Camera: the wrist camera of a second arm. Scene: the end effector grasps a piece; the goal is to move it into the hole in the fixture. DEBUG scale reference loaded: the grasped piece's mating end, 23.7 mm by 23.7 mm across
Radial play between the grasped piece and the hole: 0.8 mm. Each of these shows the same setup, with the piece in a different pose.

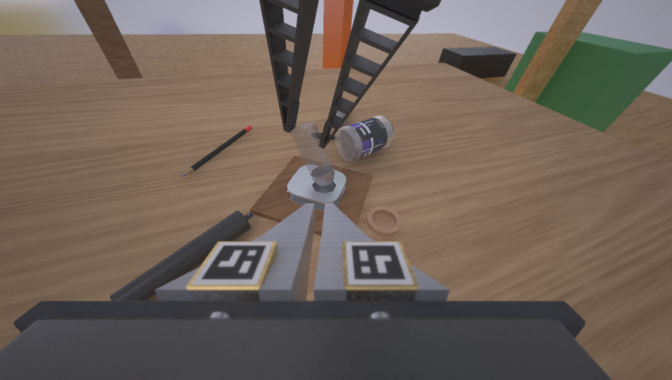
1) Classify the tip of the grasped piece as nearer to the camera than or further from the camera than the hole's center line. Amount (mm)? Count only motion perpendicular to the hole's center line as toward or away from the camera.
2 mm further

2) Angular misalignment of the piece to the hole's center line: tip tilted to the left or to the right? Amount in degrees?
21.8° right

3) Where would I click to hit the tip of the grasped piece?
(325, 180)

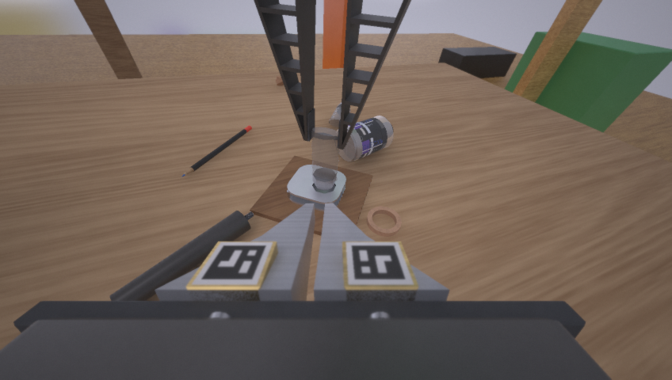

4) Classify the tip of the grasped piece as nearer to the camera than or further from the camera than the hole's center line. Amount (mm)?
0 mm

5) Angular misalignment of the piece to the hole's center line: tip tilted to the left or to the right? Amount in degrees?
0.0°

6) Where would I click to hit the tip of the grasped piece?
(324, 184)

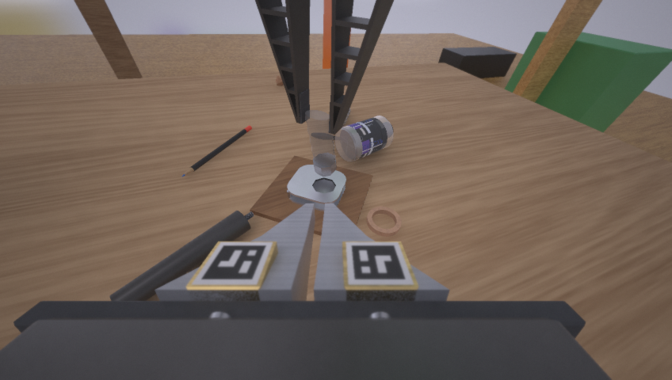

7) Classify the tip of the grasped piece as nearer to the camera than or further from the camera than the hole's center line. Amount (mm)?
5 mm further

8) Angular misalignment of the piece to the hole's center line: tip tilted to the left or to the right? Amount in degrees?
7.9° right

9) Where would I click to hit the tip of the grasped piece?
(325, 170)
